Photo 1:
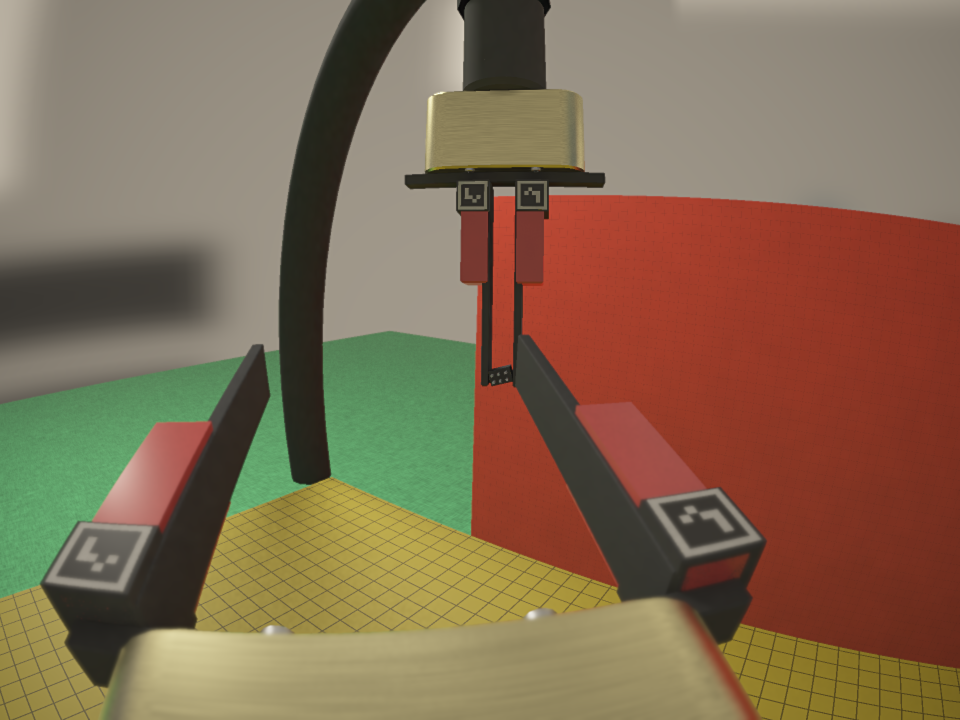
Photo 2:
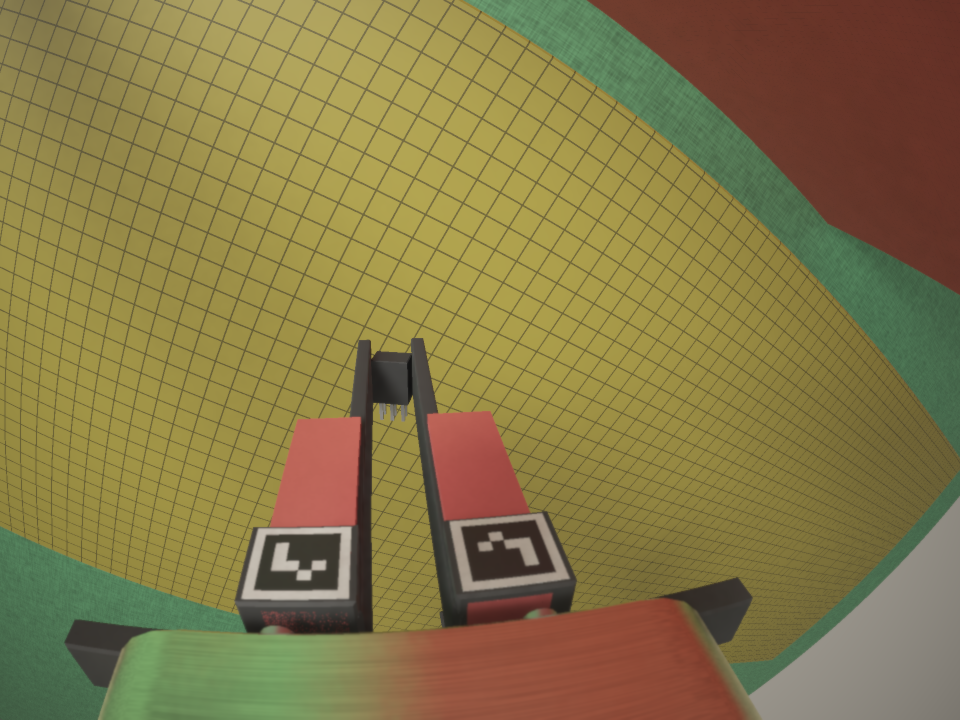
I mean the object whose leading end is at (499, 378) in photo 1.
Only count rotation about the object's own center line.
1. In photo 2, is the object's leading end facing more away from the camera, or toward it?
Away
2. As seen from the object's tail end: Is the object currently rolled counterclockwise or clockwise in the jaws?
Clockwise
